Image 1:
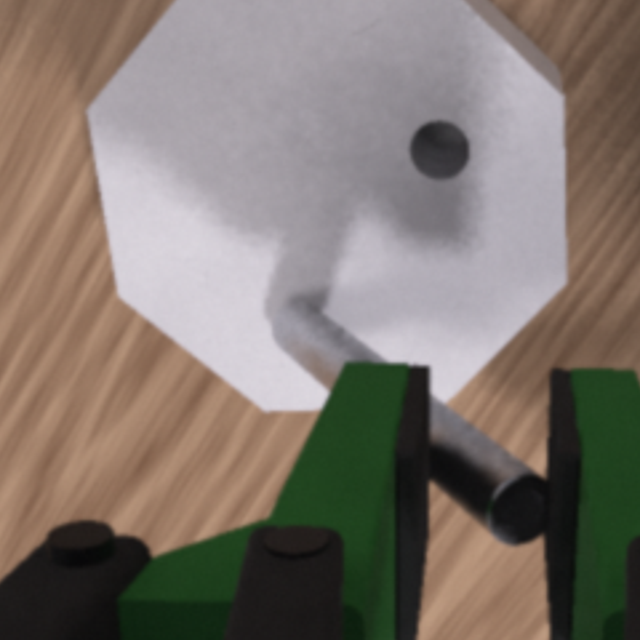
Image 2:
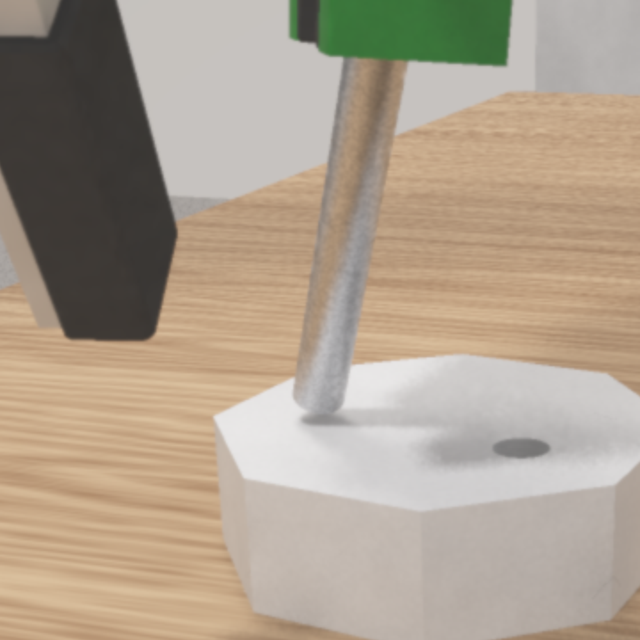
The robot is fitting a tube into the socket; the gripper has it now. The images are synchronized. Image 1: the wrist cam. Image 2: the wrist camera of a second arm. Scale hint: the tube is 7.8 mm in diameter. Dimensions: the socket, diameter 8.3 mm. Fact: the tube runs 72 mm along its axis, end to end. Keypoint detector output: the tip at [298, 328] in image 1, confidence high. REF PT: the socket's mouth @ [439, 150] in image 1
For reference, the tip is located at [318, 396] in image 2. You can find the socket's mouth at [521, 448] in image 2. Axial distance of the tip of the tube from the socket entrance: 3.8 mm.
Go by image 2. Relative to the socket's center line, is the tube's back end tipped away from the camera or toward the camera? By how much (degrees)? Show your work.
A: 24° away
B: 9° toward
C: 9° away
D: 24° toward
If it were straight, the tube would be seen about 72° from end-on
It's seen about 48° from end-on
Its back end leans 72 - 48 = 24° toward the camera, so its tip points away from the camera
=> D
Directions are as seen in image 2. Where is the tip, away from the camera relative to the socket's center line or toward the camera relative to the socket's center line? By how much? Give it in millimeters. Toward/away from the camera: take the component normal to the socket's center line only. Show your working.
Image 2: tip at [318, 396], socket at [521, 448]
Image 1: tip at [298, 328], socket at [439, 150]
Let g be the gap along the axis, d the offset away from image 2's camera, and s the offset to the right in image 2
s ≈ -29.0 mm
In image 2 it looks 7.5 mm out along the axis: 0.94 g + 0.35 d + 0.03 s = 7.5
In image 1 it looks -15.5 mm across the axis (right is positive): -1.0 d + 0.06 s = -15.5
Solving: g = 3.8 mm, d = 13.8 mm
=> away, 13.8 mm
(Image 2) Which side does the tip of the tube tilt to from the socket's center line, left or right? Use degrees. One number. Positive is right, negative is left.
-11
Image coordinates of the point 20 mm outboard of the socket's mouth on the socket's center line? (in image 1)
[432, 191]
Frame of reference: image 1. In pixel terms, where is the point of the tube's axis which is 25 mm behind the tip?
[358, 377]
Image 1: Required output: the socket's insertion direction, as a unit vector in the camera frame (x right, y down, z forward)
[-0.03, -0.45, 0.89]
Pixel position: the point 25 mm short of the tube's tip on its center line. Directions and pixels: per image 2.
[341, 261]
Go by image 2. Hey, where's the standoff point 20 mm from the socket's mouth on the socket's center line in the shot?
[522, 309]
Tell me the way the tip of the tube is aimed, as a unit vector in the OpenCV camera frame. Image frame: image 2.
[-0.22, 0.70, 0.68]
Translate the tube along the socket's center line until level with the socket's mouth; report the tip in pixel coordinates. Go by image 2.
[319, 420]
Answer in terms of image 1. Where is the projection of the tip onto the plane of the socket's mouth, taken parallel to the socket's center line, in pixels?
[301, 318]
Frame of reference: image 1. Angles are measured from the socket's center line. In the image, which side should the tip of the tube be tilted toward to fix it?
Right
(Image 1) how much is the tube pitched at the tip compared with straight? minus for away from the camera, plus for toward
-14°
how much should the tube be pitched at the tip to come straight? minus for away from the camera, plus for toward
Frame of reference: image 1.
+14°
